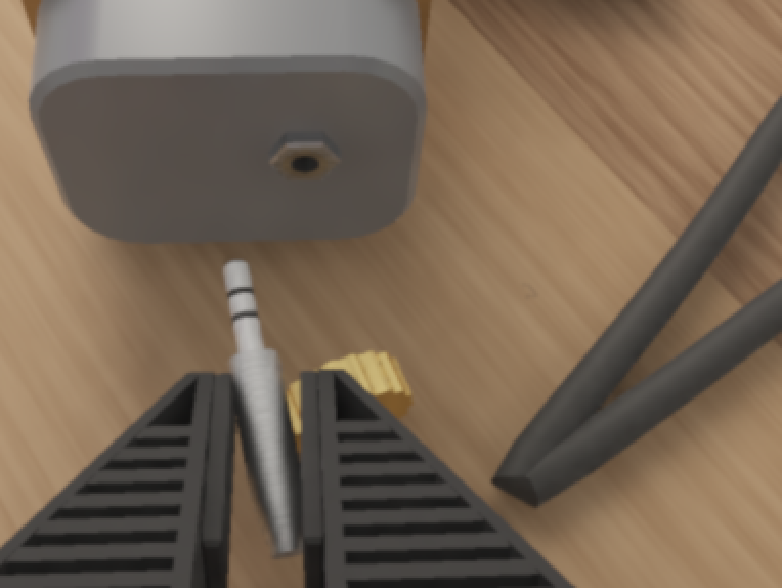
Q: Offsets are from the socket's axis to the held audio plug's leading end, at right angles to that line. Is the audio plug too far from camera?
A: Yes
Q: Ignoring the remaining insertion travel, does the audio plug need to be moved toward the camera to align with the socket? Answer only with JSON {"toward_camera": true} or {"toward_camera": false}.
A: {"toward_camera": true}
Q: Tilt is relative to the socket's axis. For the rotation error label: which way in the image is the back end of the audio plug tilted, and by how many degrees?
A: Right, 10°
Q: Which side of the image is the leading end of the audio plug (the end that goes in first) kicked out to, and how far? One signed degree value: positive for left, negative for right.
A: 10°
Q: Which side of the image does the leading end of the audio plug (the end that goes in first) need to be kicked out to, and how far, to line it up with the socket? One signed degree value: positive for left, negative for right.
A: -10°
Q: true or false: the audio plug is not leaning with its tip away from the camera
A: true
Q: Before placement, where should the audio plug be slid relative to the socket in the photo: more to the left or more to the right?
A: It should be slid more to the right.
